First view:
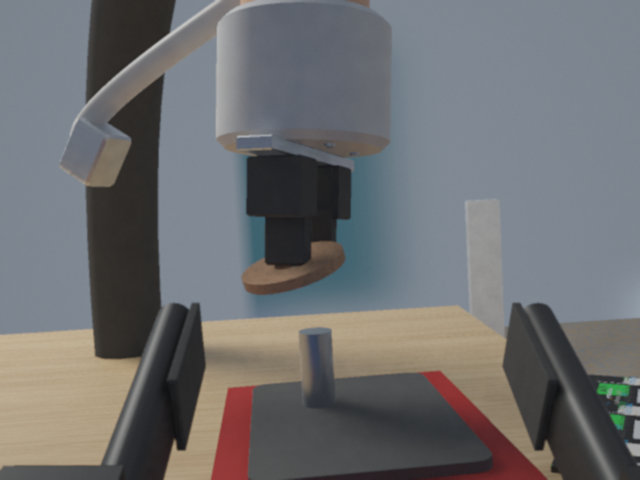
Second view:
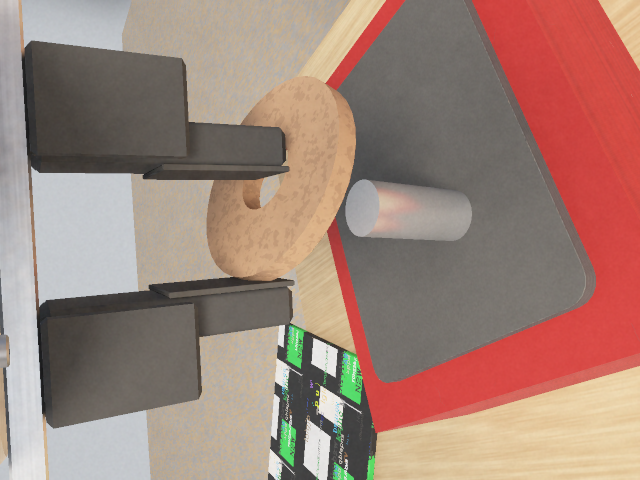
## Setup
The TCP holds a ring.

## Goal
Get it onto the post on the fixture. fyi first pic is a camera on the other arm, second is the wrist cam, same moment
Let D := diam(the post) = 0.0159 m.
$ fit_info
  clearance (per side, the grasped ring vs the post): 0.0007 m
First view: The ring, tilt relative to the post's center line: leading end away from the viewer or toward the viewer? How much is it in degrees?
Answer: 11 deg away

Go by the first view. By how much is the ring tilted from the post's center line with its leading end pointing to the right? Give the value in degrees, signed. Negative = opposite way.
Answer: +13

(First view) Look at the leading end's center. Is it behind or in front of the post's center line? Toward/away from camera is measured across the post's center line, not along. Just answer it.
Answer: In front

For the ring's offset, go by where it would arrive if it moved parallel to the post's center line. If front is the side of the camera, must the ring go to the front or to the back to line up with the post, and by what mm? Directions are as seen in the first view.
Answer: To the back, 1 mm.

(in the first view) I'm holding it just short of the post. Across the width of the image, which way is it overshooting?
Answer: To the left.

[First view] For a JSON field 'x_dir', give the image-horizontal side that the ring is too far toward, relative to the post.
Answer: left
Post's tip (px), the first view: (315, 330)
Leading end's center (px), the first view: (295, 271)
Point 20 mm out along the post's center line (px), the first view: (312, 288)
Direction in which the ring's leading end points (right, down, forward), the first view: [0.28, 0.92, 0.27]
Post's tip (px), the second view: (361, 208)
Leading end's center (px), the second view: (281, 182)
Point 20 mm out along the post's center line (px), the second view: (298, 202)
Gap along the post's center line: 29 mm
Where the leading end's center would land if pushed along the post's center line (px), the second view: (376, 192)
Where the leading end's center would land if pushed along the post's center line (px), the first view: (298, 332)
